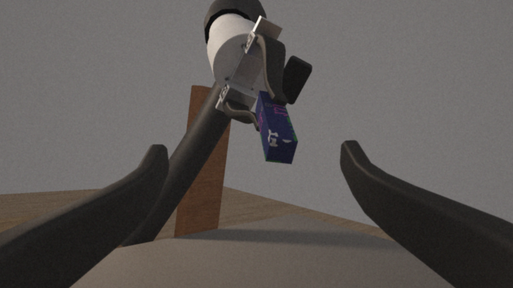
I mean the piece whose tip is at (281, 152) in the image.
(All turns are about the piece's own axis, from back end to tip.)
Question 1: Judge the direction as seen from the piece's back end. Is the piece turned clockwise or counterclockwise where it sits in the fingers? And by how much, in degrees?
Clockwise, 16.4°
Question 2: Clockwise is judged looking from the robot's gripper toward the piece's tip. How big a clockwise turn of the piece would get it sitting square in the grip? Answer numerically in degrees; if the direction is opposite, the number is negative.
-16.4
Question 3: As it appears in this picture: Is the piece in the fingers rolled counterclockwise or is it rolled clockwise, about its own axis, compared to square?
Counterclockwise
